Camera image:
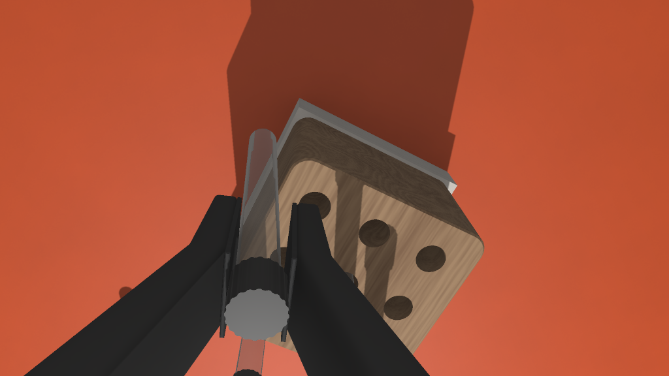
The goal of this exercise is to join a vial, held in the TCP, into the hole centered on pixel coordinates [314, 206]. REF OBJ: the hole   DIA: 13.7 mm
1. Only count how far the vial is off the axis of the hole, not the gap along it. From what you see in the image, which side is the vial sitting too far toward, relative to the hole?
The left

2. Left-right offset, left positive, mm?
22.5 mm

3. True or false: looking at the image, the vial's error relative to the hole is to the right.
False

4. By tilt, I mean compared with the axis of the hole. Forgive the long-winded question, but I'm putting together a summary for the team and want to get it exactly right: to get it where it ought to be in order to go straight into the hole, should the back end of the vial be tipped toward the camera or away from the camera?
Toward

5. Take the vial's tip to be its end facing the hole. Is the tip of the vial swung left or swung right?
It's swung left.

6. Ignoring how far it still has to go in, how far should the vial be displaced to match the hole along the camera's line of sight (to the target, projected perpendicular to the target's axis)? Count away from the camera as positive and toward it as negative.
+30.8 mm

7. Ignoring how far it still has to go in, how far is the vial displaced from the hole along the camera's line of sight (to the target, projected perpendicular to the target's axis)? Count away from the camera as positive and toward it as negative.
-30.8 mm
